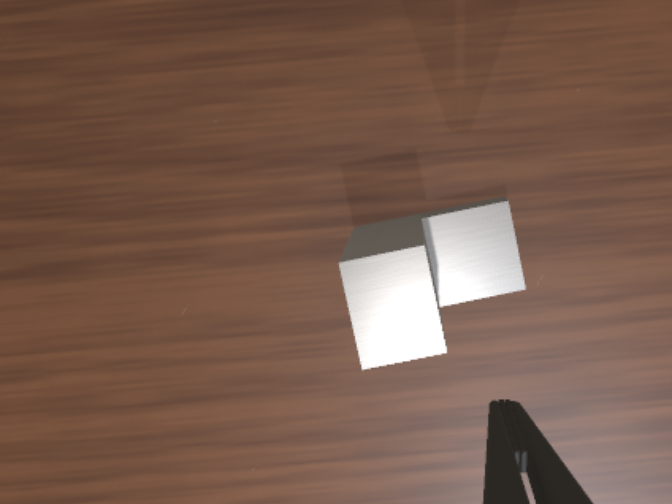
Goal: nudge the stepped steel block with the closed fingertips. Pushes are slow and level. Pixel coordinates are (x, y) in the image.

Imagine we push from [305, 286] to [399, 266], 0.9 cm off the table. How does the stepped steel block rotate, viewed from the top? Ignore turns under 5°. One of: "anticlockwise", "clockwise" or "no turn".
no turn
